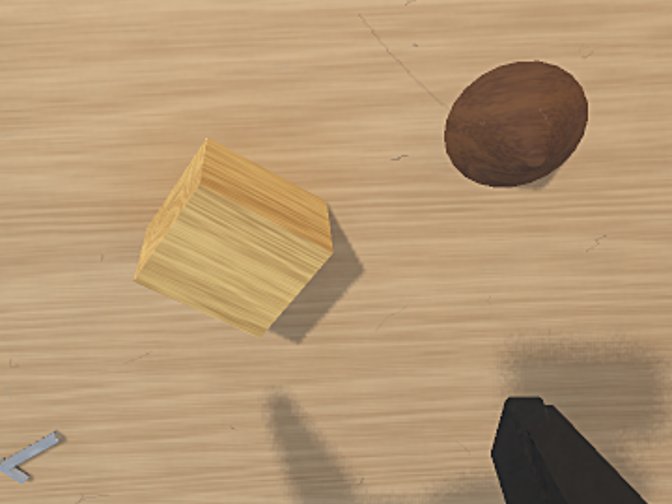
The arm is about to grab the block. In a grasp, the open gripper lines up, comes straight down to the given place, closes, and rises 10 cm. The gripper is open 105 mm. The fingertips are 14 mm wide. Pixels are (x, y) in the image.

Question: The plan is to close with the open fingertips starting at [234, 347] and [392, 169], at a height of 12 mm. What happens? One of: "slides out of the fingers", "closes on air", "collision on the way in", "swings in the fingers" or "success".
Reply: success
